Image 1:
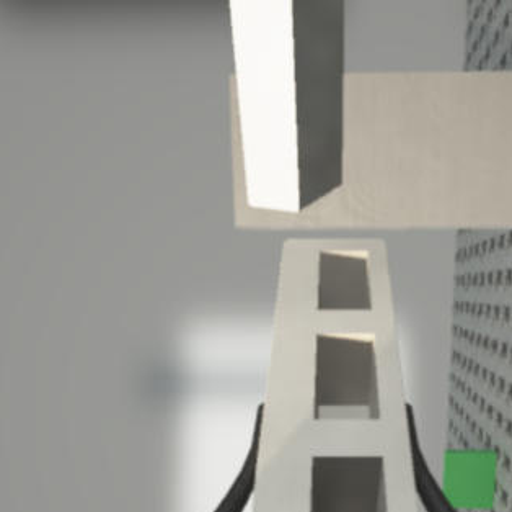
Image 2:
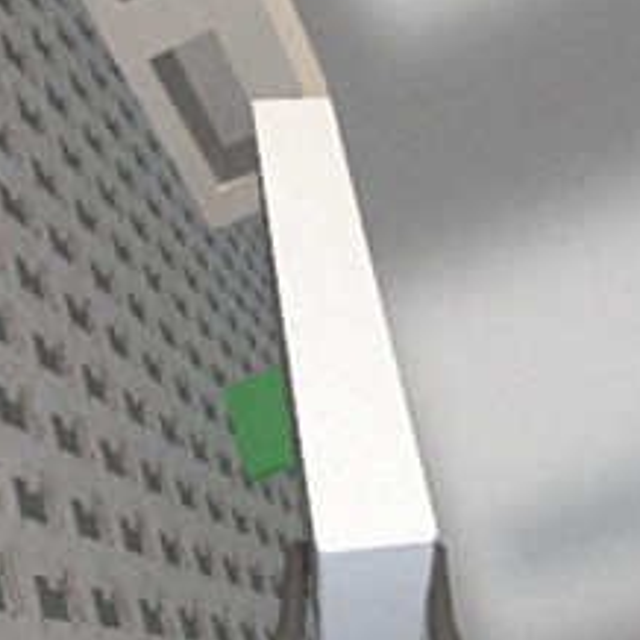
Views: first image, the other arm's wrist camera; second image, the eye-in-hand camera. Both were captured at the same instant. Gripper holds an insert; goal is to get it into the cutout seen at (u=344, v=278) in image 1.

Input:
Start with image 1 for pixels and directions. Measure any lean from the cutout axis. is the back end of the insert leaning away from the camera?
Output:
yes
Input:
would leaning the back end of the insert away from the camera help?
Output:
no
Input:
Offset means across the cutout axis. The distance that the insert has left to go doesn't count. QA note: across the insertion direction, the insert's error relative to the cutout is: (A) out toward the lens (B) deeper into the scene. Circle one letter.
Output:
B
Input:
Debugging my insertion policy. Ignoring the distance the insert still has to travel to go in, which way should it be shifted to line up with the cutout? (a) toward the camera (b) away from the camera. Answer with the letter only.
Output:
a
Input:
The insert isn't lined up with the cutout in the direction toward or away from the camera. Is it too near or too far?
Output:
Too far
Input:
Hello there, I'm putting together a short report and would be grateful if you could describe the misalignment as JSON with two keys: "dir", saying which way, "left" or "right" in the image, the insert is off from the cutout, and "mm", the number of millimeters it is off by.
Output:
{"dir": "left", "mm": 14.0}
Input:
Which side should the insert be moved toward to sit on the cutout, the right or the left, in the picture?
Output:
right
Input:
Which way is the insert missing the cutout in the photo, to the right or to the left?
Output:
It's missing it to the left.
